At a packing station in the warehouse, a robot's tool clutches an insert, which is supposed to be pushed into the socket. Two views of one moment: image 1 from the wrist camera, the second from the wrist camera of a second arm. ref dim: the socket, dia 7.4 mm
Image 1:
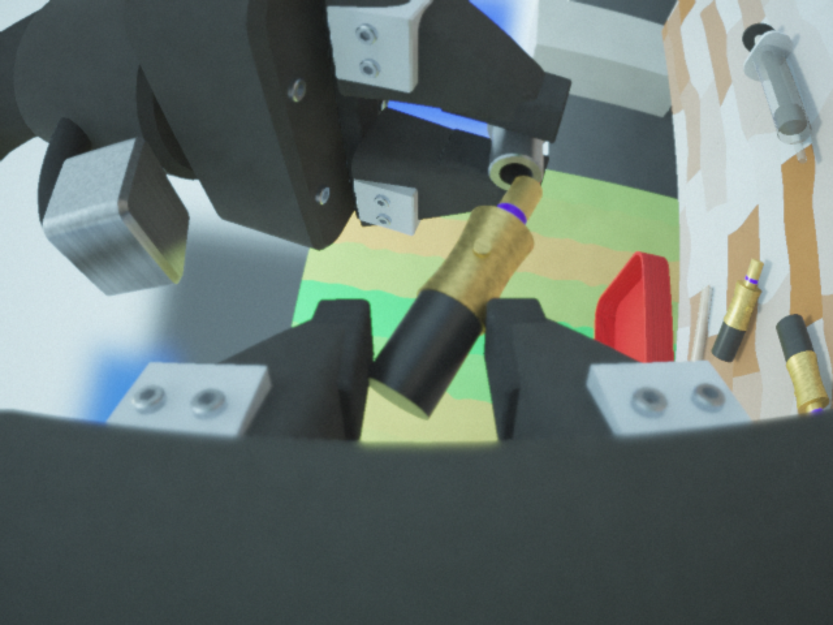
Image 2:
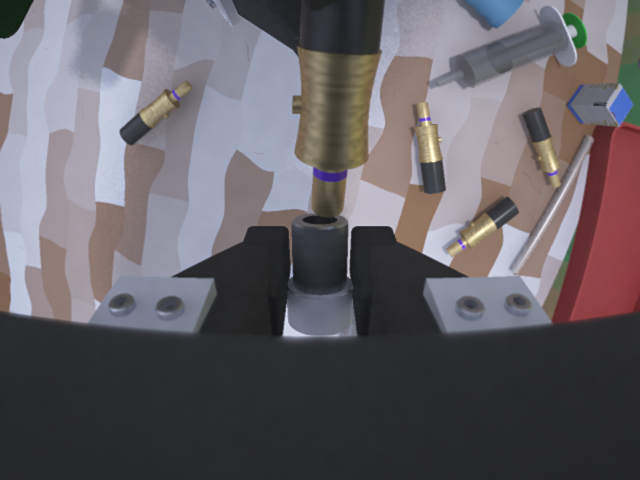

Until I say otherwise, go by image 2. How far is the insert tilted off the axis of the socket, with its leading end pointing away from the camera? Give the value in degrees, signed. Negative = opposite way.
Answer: 22

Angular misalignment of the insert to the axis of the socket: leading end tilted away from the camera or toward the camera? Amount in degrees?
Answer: 22 degrees away
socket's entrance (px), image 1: (515, 174)
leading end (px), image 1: (528, 187)
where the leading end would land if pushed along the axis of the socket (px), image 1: (529, 182)
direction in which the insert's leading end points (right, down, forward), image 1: [0.53, -0.79, 0.32]

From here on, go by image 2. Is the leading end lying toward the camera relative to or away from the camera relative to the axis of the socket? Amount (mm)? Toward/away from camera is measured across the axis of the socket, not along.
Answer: 3.3 mm away
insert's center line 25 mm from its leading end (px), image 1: (474, 274)
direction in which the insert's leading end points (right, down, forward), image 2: [-0.05, 0.76, 0.65]
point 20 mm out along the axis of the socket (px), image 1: (510, 250)
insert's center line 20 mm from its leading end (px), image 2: (334, 121)
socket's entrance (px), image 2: (319, 219)
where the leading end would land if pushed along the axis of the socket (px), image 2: (327, 215)
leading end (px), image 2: (327, 208)
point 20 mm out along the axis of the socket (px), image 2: (319, 122)
